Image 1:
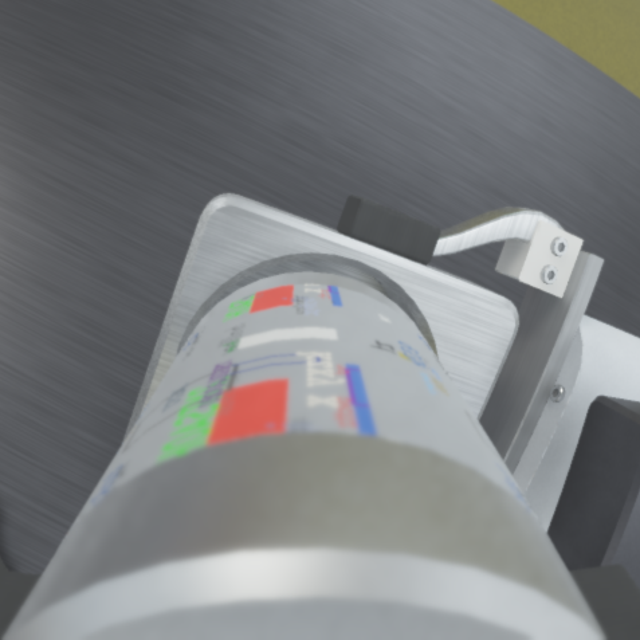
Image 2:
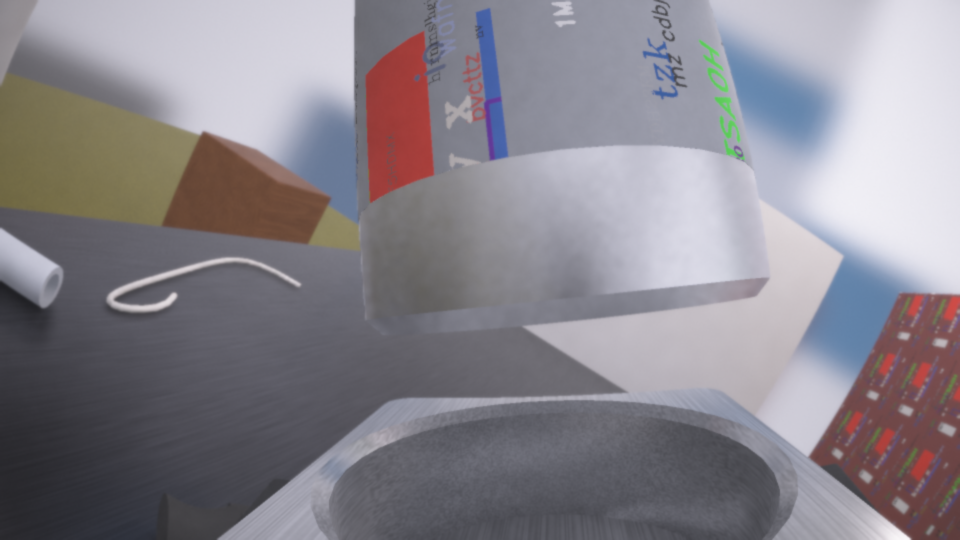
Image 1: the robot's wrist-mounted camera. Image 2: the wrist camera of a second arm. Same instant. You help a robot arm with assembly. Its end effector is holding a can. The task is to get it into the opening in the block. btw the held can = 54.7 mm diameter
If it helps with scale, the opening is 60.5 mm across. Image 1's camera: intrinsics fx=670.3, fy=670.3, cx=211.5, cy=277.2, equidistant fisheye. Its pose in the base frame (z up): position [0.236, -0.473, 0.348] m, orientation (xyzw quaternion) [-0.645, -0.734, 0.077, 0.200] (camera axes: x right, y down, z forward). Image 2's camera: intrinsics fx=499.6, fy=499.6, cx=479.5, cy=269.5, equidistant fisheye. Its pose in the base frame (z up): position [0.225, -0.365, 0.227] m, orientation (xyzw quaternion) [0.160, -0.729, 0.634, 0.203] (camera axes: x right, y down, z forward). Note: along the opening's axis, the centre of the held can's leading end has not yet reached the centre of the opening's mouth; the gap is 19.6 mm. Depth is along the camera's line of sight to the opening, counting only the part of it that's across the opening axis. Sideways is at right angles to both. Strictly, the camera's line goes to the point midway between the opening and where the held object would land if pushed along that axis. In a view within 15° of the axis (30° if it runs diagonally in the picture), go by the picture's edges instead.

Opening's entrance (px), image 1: (308, 389)
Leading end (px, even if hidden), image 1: (305, 401)
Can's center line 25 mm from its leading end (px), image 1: (306, 453)
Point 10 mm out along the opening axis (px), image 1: (313, 403)
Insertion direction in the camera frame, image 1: [0.02, -0.16, 0.99]
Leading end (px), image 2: (570, 316)
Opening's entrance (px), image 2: (554, 463)
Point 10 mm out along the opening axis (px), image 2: (553, 393)
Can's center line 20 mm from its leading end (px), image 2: (554, 175)
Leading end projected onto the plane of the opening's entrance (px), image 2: (572, 451)
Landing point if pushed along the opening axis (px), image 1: (296, 373)
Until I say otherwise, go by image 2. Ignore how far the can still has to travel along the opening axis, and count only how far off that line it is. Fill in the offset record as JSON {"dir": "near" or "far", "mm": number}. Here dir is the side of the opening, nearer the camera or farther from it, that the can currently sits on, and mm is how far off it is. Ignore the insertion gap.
{"dir": "far", "mm": 4}
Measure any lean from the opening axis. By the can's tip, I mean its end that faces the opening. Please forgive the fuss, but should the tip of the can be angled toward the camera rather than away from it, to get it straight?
No
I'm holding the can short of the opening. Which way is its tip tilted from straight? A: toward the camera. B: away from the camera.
A
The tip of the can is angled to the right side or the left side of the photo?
It is angled to the right side.
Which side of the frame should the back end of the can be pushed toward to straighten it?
Right
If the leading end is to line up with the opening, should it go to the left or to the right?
Left
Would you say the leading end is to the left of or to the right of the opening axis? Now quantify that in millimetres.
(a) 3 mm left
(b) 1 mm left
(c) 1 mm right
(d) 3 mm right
d
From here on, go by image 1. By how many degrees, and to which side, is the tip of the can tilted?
6.3° to the right
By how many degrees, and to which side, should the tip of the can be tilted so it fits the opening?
6.3° to the left
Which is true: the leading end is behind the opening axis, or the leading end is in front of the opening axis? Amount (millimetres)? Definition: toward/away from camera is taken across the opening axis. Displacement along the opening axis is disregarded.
In front, 5 mm
